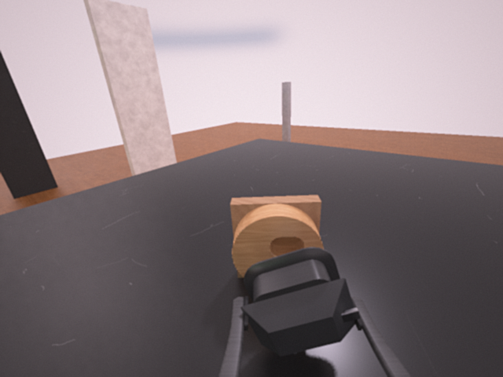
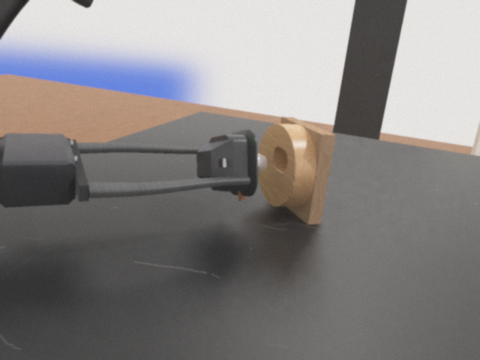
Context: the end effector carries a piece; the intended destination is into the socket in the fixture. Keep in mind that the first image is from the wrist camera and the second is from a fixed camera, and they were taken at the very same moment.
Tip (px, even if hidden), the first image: (289, 265)
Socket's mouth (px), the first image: (287, 247)
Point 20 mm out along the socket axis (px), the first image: (290, 266)
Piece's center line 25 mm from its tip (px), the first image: (295, 293)
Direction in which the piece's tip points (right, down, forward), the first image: [0.00, -0.39, 0.92]
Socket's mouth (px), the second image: (279, 159)
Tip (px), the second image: (262, 163)
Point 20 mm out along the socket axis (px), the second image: (258, 159)
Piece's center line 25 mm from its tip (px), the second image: (235, 163)
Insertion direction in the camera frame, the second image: [0.91, -0.02, 0.41]
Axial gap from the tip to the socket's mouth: 0.0159 m
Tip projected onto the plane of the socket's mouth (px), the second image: (279, 162)
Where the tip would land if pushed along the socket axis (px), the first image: (287, 250)

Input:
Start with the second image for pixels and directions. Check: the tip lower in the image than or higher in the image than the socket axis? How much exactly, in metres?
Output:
0.0029 m lower

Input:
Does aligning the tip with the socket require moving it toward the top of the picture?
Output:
Yes

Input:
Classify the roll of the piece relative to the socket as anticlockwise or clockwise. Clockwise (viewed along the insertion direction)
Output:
Anticlockwise

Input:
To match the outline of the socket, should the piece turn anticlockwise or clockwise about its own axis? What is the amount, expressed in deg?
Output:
17.9° clockwise

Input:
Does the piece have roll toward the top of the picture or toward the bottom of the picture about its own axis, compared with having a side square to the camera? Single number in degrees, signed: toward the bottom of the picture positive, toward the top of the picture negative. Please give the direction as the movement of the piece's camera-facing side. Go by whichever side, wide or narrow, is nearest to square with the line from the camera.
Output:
-0.9

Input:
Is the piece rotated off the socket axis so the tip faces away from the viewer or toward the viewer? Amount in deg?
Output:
2.1° away

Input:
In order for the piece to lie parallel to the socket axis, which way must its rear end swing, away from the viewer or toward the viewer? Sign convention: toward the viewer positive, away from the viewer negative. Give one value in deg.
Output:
-2.1

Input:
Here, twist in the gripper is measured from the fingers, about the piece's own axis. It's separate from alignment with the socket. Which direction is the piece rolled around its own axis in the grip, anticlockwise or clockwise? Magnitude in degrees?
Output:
21.2° anticlockwise

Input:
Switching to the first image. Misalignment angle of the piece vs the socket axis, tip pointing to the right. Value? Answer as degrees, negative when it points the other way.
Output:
-2.2

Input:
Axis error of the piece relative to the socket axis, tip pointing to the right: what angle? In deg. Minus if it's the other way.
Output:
-2.2
